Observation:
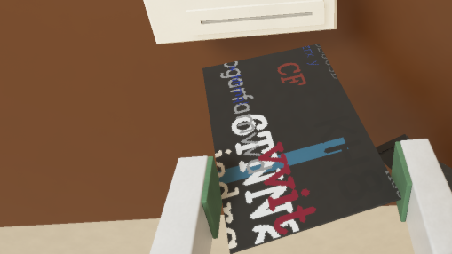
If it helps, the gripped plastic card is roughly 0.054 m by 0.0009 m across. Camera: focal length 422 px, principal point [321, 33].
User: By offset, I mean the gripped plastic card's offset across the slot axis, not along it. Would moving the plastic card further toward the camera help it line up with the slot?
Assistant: Yes
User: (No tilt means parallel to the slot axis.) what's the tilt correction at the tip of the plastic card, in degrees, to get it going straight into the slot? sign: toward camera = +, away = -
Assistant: +2°
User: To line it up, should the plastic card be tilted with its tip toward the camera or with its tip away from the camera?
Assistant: Tilt it 2° with its tip toward the camera.
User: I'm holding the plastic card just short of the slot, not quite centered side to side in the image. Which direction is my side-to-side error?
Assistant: Rightward.
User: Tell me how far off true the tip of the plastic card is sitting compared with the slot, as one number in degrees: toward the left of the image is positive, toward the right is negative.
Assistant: 11°
